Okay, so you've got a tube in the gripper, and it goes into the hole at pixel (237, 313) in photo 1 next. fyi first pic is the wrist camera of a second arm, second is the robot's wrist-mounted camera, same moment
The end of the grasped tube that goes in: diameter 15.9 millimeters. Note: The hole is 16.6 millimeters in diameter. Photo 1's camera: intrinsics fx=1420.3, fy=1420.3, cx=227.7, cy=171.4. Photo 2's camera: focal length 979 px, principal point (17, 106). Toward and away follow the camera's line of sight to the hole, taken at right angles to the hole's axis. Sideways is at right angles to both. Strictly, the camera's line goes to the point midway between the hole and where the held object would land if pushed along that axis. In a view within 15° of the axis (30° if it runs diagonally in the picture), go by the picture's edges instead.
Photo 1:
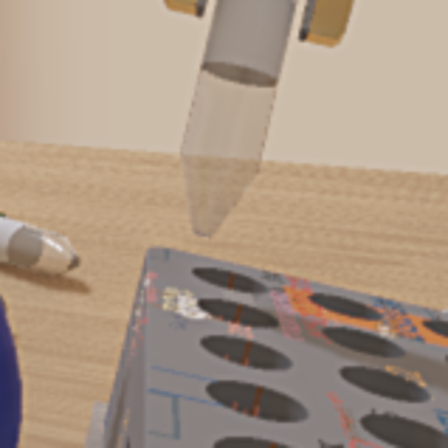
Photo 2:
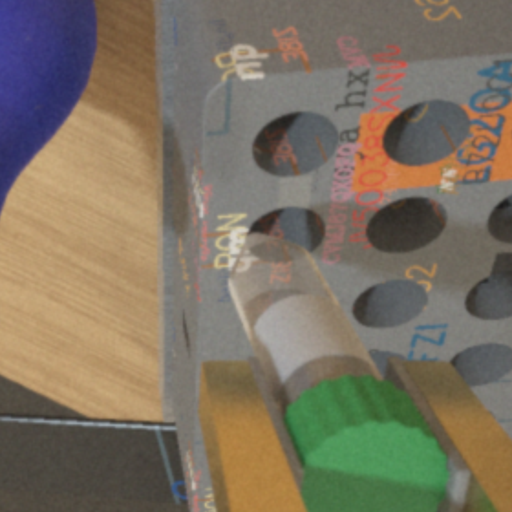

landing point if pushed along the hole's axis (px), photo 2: (243, 202)
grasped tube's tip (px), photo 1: (202, 234)
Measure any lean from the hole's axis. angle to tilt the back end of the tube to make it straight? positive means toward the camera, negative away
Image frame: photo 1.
+18°
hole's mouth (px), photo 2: (285, 235)
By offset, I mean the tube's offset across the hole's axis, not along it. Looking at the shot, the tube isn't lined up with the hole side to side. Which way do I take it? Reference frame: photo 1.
Right
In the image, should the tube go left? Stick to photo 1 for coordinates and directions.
No
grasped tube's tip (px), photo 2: (254, 241)
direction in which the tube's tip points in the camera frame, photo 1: [-0.22, 0.96, -0.16]
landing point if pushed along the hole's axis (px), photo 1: (188, 288)
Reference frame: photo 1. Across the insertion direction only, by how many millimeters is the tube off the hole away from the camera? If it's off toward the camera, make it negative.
+9.5 mm
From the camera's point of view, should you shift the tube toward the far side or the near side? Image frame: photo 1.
The near side
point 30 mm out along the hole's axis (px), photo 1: (276, 161)
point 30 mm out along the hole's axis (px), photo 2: (323, 352)
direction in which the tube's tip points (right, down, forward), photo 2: [0.00, -0.34, 0.94]
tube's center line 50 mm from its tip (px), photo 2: (333, 403)
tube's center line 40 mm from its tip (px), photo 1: (247, 40)
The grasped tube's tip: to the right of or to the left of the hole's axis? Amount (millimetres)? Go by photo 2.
left, 6.1 mm
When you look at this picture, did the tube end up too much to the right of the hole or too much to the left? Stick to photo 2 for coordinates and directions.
left
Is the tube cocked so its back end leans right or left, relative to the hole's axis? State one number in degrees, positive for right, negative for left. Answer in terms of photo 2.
5
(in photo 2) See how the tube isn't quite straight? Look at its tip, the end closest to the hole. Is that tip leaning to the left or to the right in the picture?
Left
